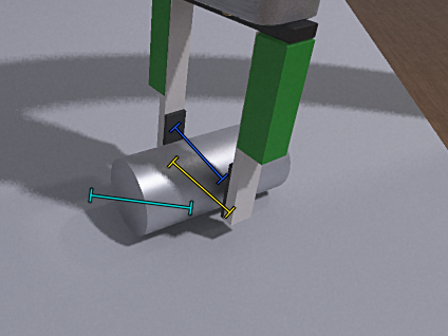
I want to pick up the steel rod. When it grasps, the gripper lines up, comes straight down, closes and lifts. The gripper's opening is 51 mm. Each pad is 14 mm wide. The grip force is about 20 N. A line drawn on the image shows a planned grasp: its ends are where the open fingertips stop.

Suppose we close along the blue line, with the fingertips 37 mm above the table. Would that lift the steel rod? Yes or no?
No
